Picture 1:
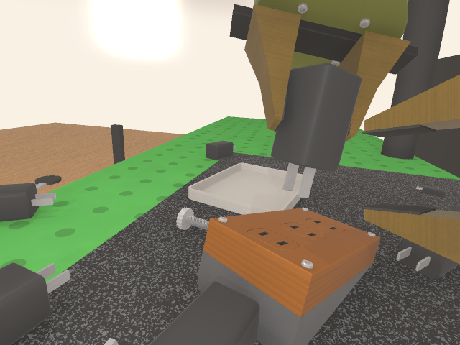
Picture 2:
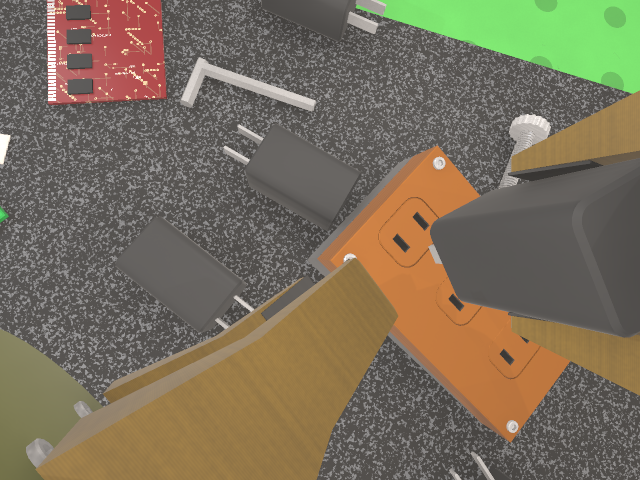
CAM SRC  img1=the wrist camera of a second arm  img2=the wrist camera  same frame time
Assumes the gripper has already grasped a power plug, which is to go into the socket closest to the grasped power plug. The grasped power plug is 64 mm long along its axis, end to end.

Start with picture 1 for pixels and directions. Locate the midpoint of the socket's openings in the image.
(272, 238)
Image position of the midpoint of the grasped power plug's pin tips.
(294, 194)
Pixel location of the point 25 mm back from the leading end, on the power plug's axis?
(306, 148)
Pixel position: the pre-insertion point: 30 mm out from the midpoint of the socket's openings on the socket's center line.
(286, 186)
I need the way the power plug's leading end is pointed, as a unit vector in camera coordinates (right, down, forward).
[-0.20, 0.97, 0.15]
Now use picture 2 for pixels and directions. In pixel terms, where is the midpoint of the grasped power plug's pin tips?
(448, 245)
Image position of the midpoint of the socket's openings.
(411, 232)
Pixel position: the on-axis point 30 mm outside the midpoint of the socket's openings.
(455, 229)
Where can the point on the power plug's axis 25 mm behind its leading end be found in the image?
(500, 245)
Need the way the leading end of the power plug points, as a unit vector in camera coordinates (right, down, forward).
[-0.25, 0.00, 0.97]
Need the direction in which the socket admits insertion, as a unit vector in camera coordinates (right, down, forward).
[-0.25, -0.01, 0.97]
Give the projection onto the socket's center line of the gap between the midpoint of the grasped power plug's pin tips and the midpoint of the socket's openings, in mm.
27.1 mm
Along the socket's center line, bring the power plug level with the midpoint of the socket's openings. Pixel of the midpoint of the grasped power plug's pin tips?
(409, 245)
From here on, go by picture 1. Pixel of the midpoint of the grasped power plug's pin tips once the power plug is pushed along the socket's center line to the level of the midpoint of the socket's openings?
(282, 240)
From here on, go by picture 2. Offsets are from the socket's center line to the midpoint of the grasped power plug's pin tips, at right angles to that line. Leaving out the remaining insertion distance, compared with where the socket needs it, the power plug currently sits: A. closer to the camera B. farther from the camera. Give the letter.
A
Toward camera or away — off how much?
1.0 mm toward the camera.
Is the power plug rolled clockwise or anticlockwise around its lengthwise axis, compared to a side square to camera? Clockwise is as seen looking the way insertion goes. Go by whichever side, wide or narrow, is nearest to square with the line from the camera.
anticlockwise
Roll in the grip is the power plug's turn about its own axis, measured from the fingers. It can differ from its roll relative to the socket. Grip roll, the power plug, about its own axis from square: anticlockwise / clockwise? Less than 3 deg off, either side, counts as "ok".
anticlockwise
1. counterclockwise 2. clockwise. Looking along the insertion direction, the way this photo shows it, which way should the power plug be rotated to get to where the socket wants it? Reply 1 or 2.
1
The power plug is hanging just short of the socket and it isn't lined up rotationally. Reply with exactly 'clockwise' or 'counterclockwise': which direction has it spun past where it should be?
clockwise
